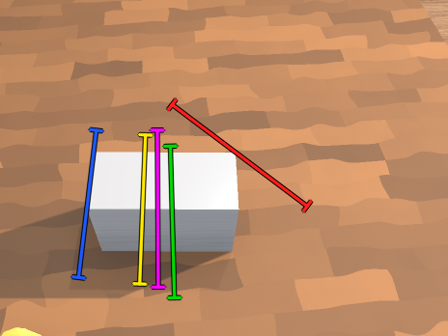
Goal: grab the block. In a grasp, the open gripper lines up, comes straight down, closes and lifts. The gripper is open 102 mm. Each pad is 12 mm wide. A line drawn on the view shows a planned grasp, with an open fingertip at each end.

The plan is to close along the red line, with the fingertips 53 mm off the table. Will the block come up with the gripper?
No
